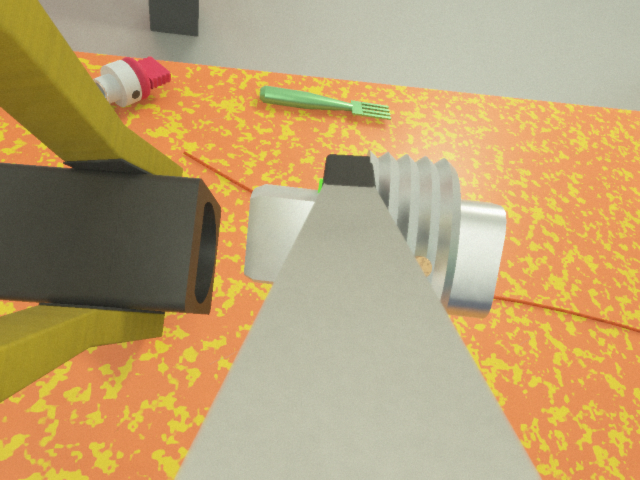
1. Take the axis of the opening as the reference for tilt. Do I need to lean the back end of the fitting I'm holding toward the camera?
No.
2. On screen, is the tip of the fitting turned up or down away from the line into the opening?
up
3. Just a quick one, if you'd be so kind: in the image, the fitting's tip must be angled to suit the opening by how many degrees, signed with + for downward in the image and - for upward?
+2°
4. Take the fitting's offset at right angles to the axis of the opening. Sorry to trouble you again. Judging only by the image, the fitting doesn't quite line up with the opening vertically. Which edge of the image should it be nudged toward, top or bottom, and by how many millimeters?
Bottom, 6.2 mm
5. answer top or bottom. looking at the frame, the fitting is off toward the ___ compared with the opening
top
